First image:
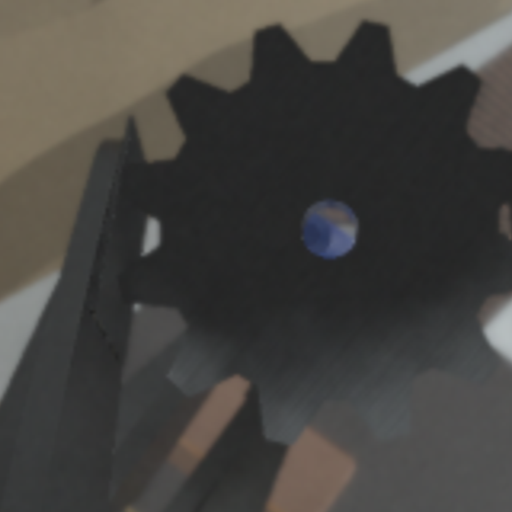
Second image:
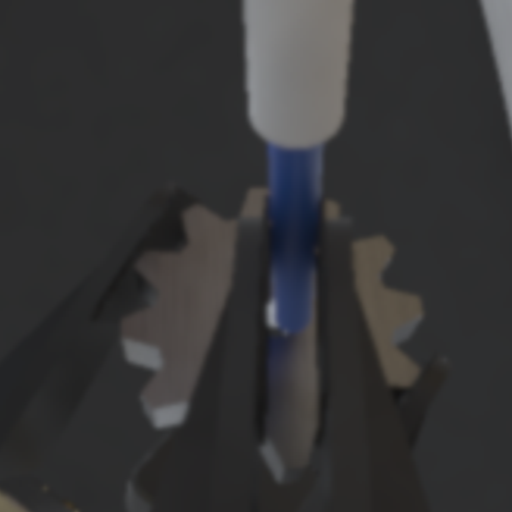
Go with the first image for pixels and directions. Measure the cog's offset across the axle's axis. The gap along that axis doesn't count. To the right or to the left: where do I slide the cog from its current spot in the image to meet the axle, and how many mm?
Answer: To the left, 3 mm
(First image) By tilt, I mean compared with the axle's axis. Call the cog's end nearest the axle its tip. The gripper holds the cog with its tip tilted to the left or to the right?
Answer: The tip is tilted to the left.
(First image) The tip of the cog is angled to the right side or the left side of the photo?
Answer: It is angled to the left side.
